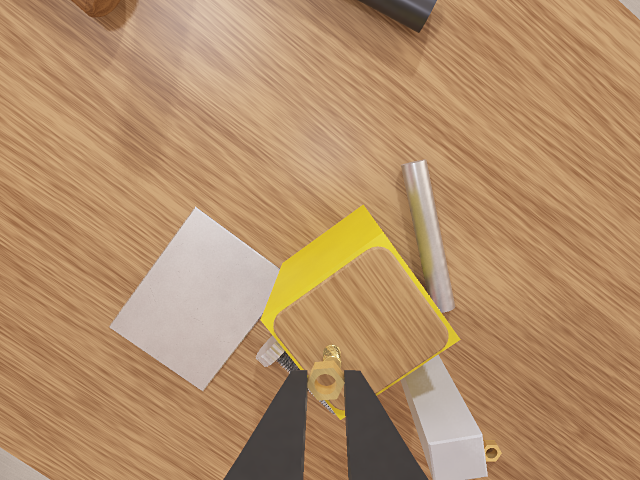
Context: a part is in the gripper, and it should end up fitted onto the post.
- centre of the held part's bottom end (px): [326, 376]
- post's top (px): [332, 364]
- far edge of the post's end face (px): [332, 373]
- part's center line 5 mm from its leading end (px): [325, 384]
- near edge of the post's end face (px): [332, 356]
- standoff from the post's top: 10 mm
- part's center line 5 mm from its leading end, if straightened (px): [326, 384]
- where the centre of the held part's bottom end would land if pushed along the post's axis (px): [326, 361]

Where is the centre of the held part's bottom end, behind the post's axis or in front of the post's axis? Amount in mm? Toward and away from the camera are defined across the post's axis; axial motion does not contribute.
1 mm in front

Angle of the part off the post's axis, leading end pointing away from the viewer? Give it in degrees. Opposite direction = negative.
0
